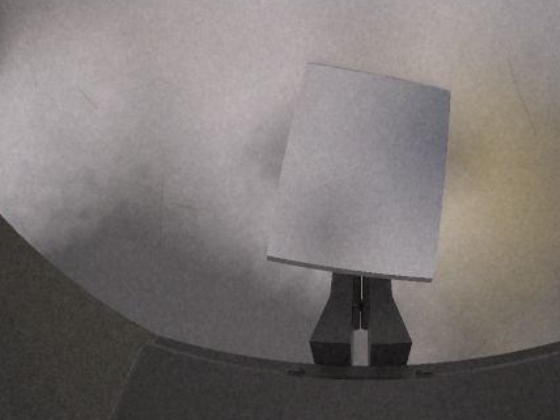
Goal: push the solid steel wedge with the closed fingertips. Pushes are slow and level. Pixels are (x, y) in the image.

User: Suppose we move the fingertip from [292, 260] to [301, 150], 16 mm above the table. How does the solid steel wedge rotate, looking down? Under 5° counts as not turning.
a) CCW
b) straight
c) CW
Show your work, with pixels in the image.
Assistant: In the image, it goes mostly up.
The center of mass is at [361, 177].
The push's line passes left of the center of mass.
Pushing up, left of the center of mass, turns it clockwise.
Answer: c
